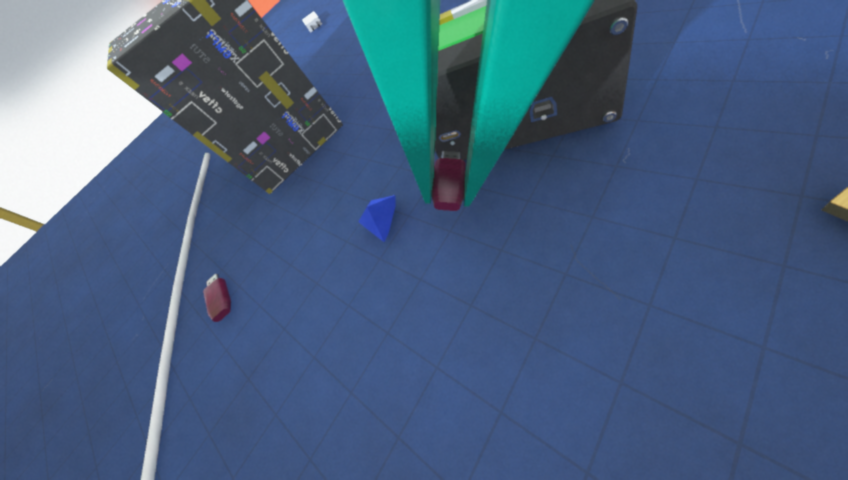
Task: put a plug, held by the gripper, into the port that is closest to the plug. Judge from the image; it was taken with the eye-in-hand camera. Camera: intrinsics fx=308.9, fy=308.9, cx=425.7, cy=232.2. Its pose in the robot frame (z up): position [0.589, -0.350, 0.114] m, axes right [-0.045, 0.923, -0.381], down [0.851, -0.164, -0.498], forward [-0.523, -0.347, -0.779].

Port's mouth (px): [449, 136]
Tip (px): [451, 153]
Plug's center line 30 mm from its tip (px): [447, 202]
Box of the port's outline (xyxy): [440, 132, 458, 140]
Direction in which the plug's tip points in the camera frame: [0.10, -0.79, 0.61]
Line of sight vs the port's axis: 41 deg
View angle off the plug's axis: 38 deg
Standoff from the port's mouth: 11.1 mm
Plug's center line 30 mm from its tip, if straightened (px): [450, 207]
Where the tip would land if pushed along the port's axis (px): [451, 136]

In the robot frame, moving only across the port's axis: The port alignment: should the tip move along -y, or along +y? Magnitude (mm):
-y, 0.6 mm

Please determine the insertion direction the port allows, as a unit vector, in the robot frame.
[-1.00, 0.00, 0.00]

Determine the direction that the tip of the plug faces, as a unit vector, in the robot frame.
[-0.99, 0.01, -0.12]

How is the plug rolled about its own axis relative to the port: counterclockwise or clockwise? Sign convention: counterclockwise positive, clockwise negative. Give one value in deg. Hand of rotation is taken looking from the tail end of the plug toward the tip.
-22

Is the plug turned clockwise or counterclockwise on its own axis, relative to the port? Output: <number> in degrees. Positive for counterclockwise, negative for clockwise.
-22

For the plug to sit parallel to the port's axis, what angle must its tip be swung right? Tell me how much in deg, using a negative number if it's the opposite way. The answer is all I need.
-3

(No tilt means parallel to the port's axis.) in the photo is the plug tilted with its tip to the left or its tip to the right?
right

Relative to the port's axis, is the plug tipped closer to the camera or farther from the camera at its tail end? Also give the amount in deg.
Closer, 6 deg

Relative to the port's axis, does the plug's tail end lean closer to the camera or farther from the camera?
Closer

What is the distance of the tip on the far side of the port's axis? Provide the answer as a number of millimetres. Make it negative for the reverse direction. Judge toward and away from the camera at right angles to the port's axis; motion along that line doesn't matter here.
+0.2
